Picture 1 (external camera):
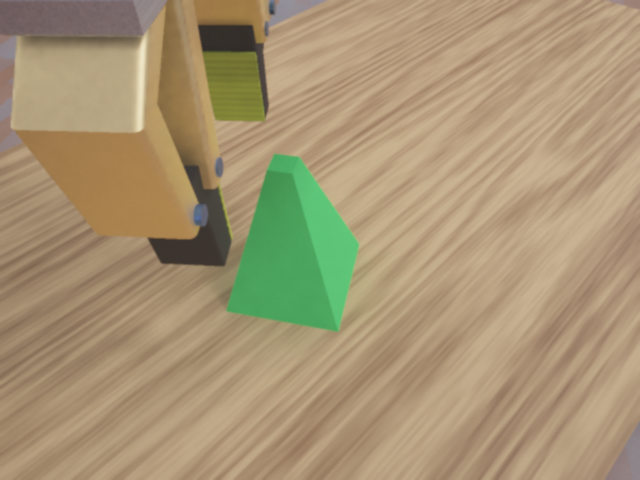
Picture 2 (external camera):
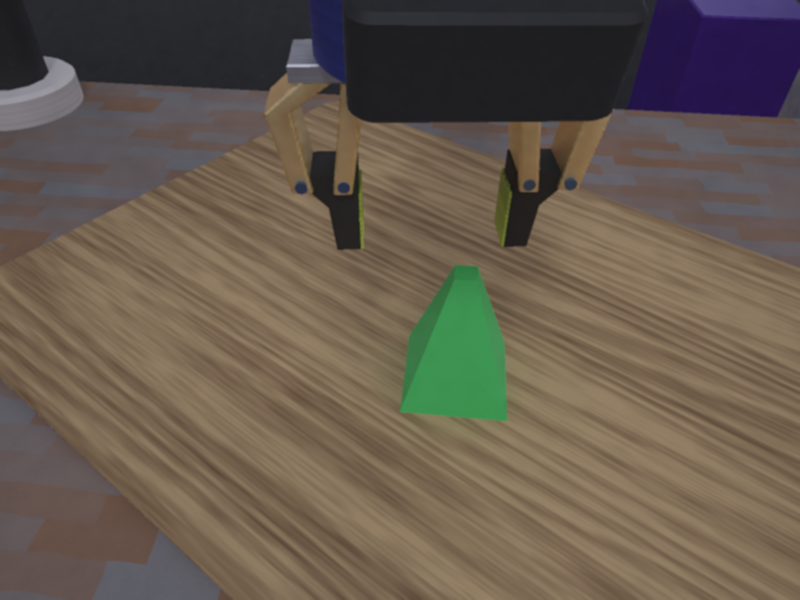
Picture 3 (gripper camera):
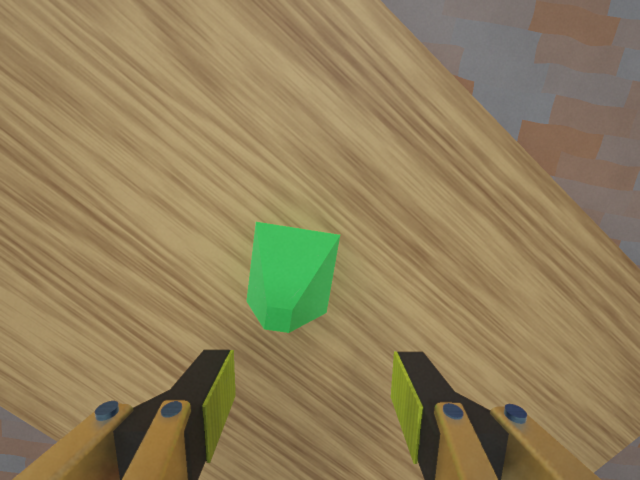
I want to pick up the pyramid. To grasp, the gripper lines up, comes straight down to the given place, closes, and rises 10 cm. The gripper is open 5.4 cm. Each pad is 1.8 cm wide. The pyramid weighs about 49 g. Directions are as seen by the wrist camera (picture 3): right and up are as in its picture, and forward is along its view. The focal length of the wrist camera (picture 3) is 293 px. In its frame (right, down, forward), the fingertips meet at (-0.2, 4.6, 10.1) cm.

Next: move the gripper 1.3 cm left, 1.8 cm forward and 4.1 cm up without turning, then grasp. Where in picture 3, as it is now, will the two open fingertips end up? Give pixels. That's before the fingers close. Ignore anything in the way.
(216, 251) and (349, 253)

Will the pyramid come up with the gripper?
No

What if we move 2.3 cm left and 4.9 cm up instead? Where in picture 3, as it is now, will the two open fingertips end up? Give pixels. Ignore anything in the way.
(167, 229) and (324, 232)

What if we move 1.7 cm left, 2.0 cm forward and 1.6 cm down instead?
(208, 388) and (339, 389)

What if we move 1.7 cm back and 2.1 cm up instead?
(217, 324) and (406, 326)

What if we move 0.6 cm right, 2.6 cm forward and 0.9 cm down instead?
(267, 366) and (392, 367)

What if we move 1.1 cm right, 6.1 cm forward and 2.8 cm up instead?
(287, 271) and (385, 273)

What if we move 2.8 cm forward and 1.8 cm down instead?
(253, 384) and (376, 386)

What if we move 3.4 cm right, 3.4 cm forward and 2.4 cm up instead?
(331, 287) and (448, 288)
